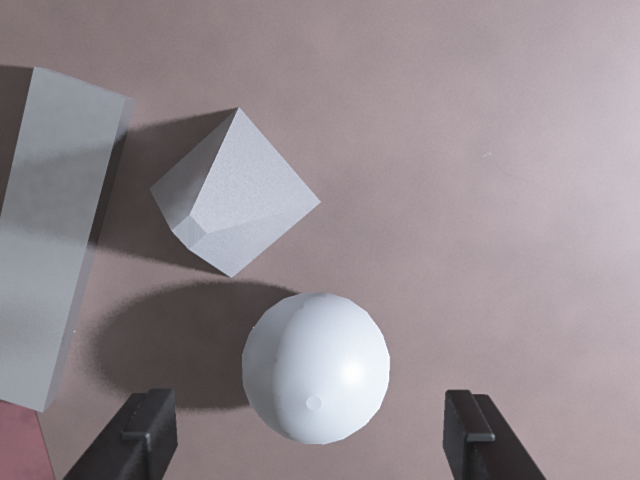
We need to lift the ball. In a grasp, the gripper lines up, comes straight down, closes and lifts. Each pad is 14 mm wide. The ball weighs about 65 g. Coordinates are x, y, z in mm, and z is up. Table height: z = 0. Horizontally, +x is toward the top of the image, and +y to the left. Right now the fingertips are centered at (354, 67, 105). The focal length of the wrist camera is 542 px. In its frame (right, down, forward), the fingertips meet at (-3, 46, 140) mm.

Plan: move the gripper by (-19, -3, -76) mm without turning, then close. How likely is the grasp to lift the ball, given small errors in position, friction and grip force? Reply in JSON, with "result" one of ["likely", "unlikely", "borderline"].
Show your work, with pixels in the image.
Open fingertips: (237, 359) and (408, 360)
Their height above the table: 29 mm
Way in: clear.
The fingers overlap it by 30 mm from their tips.
Width at the pads: 58 mm
Once gripped, the pads press on it head-on.
Weight: about 65 g
Center of mass: (315, 365), 2 mm horizontally from the middle of where it's gripped
The pads can hold that.
Answer: {"result": "likely"}

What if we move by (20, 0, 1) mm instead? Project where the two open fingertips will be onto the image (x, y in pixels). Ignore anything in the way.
(171, 346) and (447, 347)

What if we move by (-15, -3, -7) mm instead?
(196, 453) and (444, 454)

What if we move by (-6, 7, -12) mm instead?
(164, 414) and (408, 415)

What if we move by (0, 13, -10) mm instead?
(138, 399) and (387, 400)

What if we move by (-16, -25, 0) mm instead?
(272, 472) and (534, 474)

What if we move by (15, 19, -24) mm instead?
(130, 327) and (362, 328)

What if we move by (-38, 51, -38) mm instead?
(65, 458) and (265, 458)
